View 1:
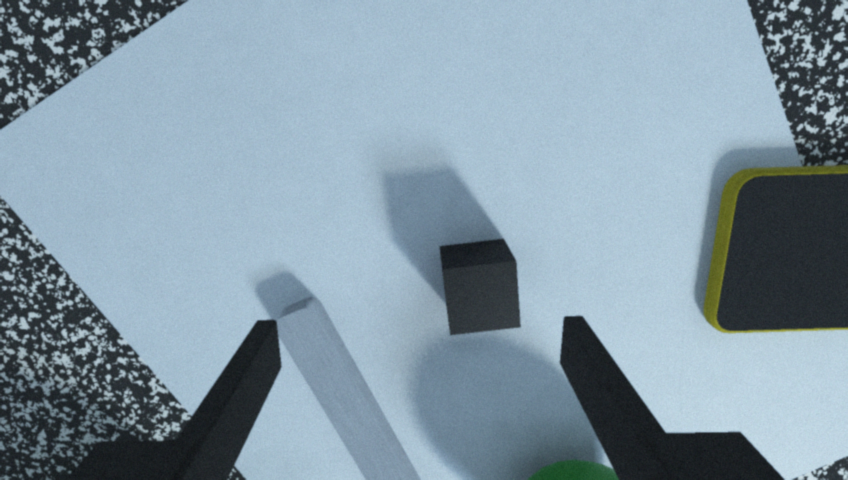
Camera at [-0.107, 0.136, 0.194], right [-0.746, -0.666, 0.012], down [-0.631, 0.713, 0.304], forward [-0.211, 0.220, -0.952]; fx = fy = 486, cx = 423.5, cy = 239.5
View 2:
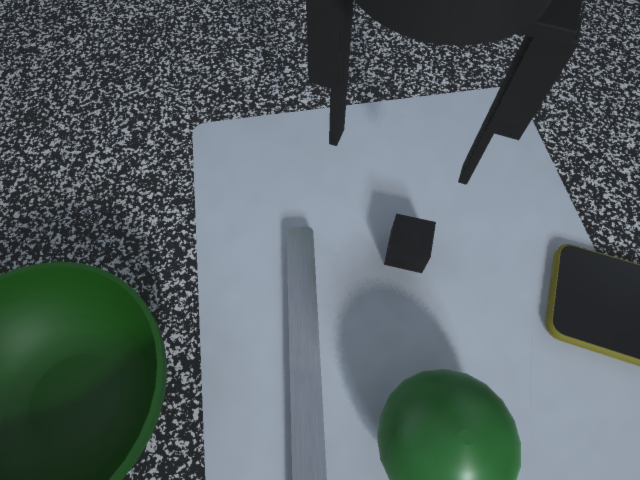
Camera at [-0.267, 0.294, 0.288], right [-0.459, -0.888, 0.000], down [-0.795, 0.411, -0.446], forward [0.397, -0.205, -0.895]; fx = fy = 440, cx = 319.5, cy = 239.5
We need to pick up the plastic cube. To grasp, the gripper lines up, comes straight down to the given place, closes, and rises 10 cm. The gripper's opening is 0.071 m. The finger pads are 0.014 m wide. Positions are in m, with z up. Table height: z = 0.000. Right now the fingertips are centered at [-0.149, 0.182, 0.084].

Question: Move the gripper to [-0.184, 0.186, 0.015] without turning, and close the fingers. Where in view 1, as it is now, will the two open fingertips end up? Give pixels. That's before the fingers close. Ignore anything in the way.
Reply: [389, 314] and [564, 311]

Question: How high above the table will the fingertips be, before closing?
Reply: 0.015 m

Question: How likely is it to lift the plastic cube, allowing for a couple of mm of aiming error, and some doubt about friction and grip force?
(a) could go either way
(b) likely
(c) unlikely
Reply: b
